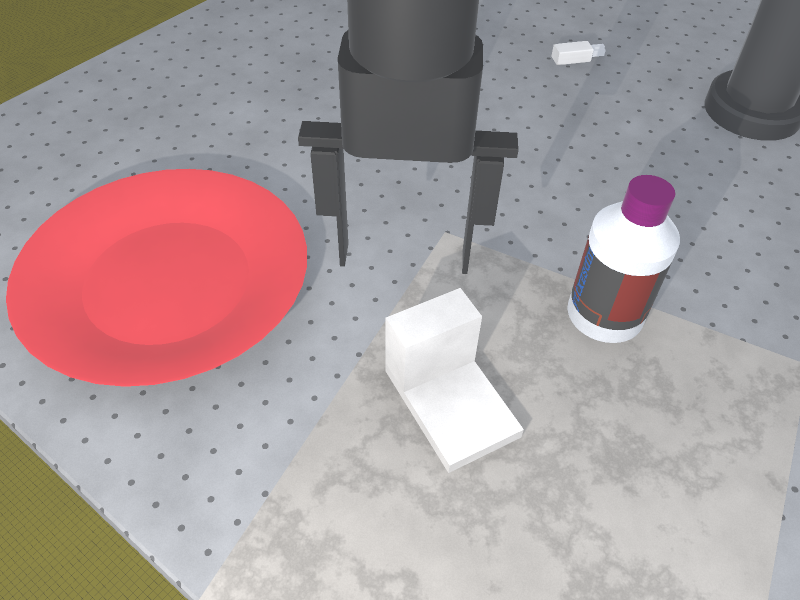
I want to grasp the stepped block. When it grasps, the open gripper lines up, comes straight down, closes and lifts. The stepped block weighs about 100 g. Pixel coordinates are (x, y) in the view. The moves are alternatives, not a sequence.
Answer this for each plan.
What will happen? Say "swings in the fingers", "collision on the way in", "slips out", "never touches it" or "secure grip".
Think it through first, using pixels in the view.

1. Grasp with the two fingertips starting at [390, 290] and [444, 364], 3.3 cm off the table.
Way in: clear.
The fingers overlap it by 2.6 cm from their tips.
Width at the pads: 2.6 cm
Once gripped, the pads press on it head-on.
Weight: about 100 g
Center of mass: [439, 363], 1.2 cm horizontally from the middle of where it's gripped
The pads can hold that.
Answer: secure grip

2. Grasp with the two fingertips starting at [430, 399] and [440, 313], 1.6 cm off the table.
Way in: clear.
The fingers overlap it by 4.2 cm from their tips.
Width at the pads: 3.8 cm
Once gripped, the pads press on it head-on.
Weight: about 100 g
Center of mass: [439, 363], 1.3 cm horizontally from the middle of where it's gripped
The pads can hold that.
Answer: secure grip

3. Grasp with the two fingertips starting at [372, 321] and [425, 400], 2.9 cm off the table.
Way in: clear.
The fingers overlap it by 3.0 cm from their tips.
Width at the pads: 2.6 cm
Once gripped, the pads press on it head-on.
Weight: about 100 g
Center of mass: [439, 363], 2.6 cm horizontally from the middle of where it's gripped
The pads can hold that.
Answer: secure grip

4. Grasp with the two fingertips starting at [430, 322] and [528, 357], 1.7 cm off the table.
Way in: clear.
The fingers overlap it by 4.2 cm from their tips.
They meet a corner or a slope.
That's too steep for friction to hold.
Answer: slips out

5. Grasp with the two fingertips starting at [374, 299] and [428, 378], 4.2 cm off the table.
Way in: clear.
The fingers overlap it by 1.7 cm from their tips.
Width at the pads: 2.7 cm
Once gripped, the pads press on it head-on.
Weight: about 100 g
Center of mass: [439, 363], 2.4 cm horizontally from the middle of where it's gripped
The pads can hold that.
Answer: secure grip
